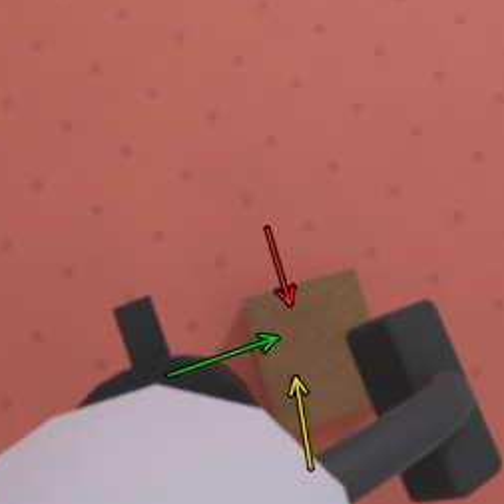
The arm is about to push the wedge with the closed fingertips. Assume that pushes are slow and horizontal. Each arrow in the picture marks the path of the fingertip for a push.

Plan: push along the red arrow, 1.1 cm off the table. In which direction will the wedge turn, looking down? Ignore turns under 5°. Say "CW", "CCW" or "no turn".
no turn
